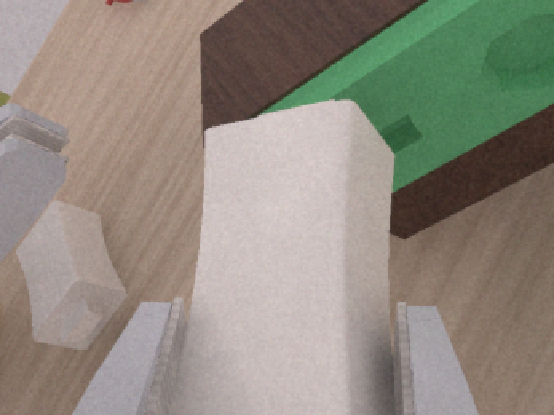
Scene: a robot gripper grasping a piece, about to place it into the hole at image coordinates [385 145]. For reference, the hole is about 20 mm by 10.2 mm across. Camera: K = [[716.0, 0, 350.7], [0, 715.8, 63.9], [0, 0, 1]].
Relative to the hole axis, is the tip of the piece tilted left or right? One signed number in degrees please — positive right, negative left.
10
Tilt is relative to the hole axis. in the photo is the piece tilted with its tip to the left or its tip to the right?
right
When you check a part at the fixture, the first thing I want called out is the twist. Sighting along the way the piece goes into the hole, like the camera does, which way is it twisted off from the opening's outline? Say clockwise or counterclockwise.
clockwise
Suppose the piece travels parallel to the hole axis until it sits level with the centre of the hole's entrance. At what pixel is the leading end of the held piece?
(302, 106)
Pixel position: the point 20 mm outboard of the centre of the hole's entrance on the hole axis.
(402, 223)
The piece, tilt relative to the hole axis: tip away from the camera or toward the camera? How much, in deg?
4° toward
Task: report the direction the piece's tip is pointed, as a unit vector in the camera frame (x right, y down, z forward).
[0.01, -0.81, 0.58]
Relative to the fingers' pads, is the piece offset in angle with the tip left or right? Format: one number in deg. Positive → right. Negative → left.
0
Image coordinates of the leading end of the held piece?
(304, 116)
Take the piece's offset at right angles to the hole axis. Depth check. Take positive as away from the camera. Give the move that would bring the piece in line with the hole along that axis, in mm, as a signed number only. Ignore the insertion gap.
+20
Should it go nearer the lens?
No
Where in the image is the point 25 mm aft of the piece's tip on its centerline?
(297, 233)
